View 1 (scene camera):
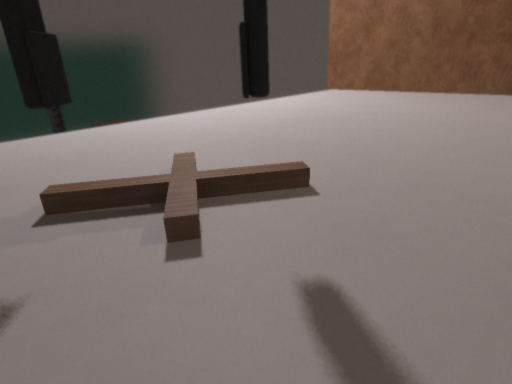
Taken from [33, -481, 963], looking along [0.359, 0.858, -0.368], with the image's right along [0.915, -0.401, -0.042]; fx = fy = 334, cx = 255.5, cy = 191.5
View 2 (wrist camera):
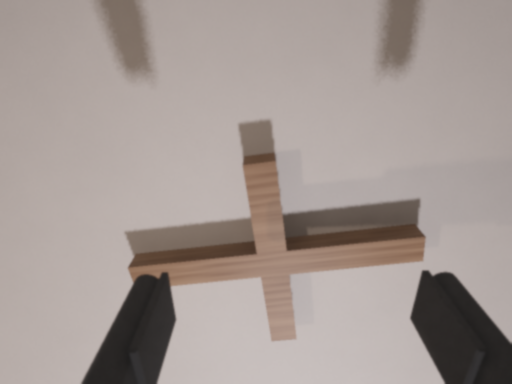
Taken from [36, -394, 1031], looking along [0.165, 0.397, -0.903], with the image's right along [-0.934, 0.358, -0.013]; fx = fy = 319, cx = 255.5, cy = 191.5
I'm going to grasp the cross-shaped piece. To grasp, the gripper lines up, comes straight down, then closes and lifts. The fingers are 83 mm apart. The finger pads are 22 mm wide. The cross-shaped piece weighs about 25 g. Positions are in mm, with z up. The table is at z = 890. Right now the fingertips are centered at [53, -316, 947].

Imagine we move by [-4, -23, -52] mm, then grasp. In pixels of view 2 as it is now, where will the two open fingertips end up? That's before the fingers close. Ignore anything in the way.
[186, 177] and [366, 174]

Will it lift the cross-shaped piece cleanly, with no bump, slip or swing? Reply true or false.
true

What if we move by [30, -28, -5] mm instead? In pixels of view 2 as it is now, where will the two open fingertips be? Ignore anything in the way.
[59, 250] and [303, 247]

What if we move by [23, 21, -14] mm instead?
[156, 322] and [352, 321]

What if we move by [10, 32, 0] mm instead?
[188, 361] and [402, 361]

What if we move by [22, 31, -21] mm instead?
[172, 324] and [356, 323]
